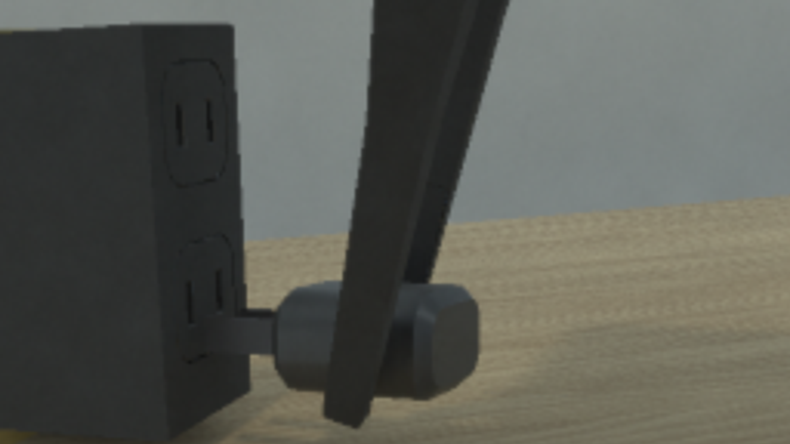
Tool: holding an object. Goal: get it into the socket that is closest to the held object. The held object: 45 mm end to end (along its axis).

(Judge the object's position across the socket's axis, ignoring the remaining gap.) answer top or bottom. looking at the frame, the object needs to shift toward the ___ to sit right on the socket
top
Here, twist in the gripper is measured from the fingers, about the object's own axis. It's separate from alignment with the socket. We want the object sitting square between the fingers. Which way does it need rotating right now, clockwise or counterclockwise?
It needs rotating counterclockwise, by 23°.
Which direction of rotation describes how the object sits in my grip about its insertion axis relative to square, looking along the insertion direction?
Clockwise
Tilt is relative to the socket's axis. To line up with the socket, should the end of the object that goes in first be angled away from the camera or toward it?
toward
